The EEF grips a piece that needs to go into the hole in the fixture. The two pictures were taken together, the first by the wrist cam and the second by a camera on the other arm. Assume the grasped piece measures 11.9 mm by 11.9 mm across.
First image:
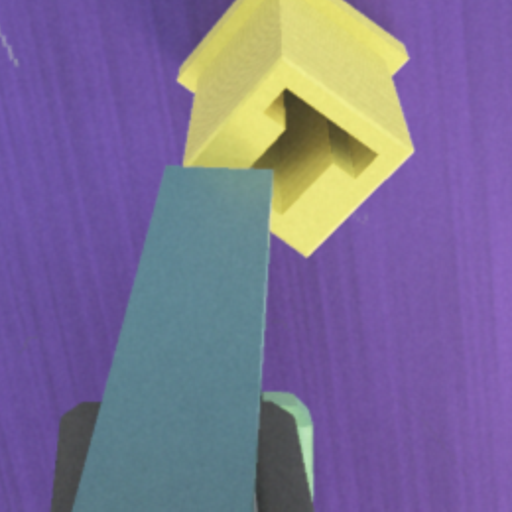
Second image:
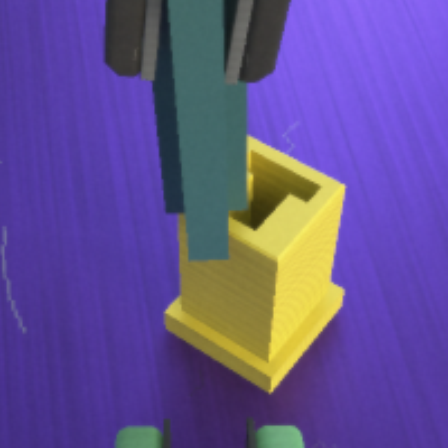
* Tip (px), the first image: (219, 213)
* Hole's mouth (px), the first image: (294, 161)
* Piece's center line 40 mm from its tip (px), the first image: (179, 478)
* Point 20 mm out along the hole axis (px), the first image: (300, 260)
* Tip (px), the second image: (207, 227)
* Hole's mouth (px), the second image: (261, 193)
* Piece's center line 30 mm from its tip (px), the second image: (198, 69)
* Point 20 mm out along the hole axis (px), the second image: (268, 92)
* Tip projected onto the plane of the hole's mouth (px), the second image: (207, 230)
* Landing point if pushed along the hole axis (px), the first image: (219, 210)
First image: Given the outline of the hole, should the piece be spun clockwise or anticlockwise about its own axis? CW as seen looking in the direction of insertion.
Clockwise
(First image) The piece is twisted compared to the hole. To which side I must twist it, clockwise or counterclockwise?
Clockwise
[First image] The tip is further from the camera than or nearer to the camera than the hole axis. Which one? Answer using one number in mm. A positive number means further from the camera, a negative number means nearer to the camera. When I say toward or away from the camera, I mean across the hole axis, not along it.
7
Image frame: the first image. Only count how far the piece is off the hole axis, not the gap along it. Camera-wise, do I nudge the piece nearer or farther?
nearer
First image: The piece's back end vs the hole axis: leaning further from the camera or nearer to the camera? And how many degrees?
Further, 1 degree
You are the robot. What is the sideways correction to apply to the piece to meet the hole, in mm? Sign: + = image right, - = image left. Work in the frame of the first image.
+8 mm
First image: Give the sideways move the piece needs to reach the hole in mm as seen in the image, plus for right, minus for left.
+8 mm
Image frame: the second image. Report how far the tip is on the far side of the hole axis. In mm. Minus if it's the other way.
-7
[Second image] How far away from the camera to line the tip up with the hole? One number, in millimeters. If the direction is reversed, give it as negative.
7
